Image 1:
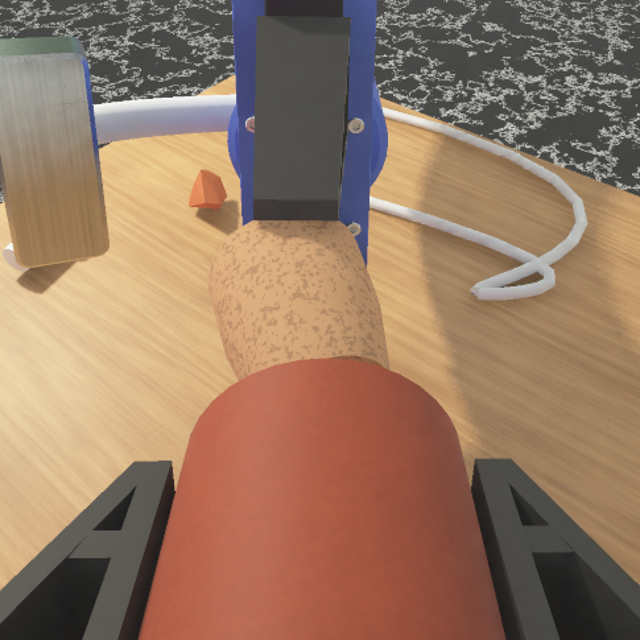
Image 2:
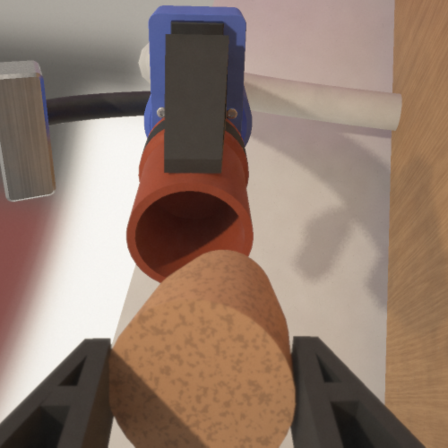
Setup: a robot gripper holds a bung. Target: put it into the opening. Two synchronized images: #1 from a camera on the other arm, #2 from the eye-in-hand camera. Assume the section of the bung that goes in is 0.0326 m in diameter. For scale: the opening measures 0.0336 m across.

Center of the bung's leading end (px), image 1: (328, 404)
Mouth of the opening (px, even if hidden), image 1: (324, 469)
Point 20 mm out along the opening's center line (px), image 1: (325, 374)
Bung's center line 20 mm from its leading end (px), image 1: (302, 324)
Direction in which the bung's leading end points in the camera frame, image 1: [0.29, 0.54, -0.79]
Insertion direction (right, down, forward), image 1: [0.03, 0.39, -0.92]
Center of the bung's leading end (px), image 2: (225, 296)
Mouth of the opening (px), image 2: (190, 238)
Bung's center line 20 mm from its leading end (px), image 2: (212, 339)
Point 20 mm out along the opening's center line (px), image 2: (187, 283)
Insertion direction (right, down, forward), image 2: [-0.04, -0.37, 0.93]
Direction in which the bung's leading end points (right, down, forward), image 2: [0.14, -0.11, 0.99]
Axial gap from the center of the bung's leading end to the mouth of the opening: 24.0 mm
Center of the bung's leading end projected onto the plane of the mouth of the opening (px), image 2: (222, 240)
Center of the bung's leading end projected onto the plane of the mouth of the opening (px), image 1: (327, 520)

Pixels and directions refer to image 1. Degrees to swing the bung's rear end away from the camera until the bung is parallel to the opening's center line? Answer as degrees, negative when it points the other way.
11

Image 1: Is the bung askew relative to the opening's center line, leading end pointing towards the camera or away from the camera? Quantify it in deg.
11° away

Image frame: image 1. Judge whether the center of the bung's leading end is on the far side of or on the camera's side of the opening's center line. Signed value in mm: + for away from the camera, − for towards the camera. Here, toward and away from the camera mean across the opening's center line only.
10.0

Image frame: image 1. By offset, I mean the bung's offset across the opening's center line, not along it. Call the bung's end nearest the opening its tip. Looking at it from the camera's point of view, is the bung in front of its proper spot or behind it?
behind

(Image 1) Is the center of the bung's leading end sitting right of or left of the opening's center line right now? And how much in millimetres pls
0.5 mm right

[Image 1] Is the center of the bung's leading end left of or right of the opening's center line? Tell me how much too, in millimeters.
0.5 mm right
